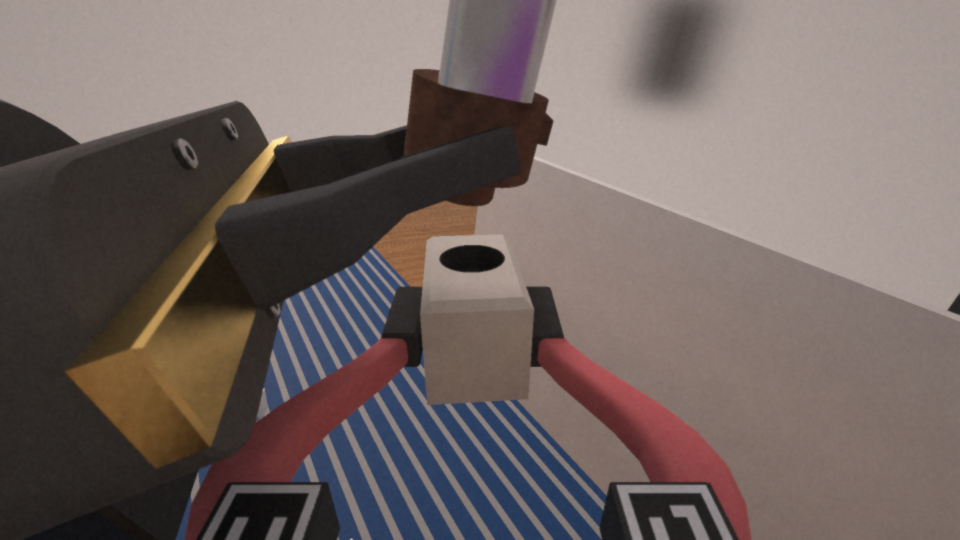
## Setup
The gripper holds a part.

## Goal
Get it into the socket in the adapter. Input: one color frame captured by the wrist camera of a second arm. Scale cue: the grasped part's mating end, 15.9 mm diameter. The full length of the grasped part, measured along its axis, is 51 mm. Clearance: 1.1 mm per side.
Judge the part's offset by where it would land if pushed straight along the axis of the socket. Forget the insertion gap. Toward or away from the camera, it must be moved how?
Away from the camera
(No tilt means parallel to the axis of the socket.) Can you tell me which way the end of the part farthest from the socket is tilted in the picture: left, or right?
Right
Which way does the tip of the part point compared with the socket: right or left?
Left
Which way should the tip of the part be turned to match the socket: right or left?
Right
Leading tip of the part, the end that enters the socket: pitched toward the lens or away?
Away
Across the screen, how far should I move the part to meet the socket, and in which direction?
3 mm to the right
